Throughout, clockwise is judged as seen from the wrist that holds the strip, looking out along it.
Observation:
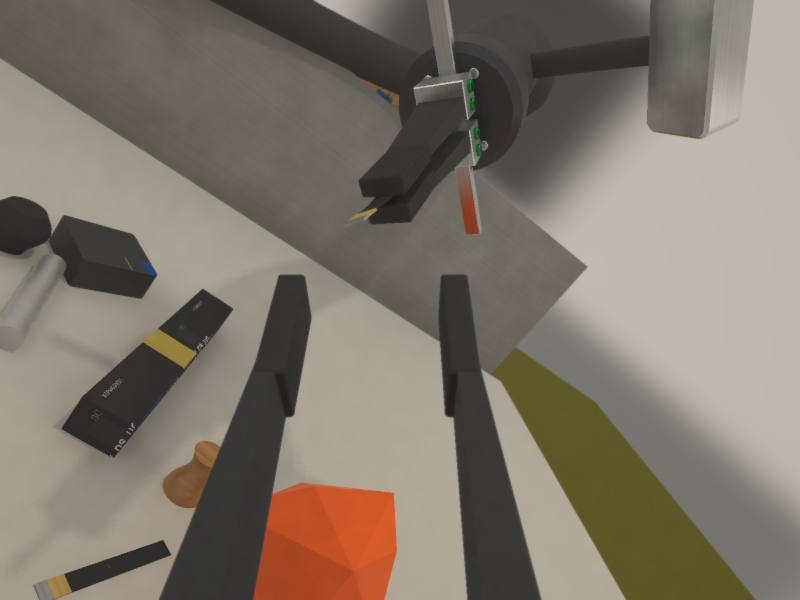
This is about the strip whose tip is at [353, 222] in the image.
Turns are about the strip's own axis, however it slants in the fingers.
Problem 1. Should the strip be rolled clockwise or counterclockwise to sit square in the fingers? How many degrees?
13° counterclockwise
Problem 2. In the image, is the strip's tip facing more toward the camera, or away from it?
Toward
